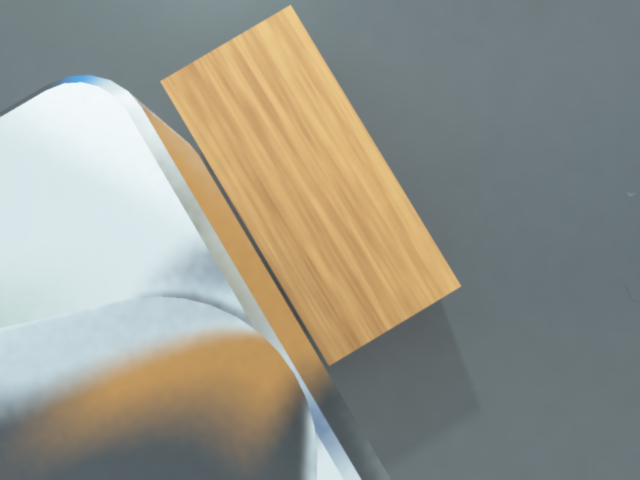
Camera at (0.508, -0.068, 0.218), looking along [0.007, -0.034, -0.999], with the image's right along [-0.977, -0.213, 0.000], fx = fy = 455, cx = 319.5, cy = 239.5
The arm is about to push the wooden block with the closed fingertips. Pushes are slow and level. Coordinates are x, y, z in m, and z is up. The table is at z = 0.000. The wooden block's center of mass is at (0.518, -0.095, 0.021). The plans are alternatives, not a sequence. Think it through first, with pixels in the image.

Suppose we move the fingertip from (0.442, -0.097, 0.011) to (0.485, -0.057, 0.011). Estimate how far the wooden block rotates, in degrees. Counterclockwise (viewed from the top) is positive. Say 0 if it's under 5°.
Center of mass: (310, 190)
Path: (474, 224) to (365, 290)
Looking along the push, its line passes 0.050 m left of the center of mass.
Pushing on the left turns it clockwise.
Answer: -29

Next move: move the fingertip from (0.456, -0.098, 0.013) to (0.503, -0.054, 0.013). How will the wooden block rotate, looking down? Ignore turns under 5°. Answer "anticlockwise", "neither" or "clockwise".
Center of mass: (310, 190)
Path: (447, 215) to (323, 289)
Looking along the push, its line passes 0.040 m left of the center of mass.
Pushing on the left turns it clockwise.
Answer: clockwise
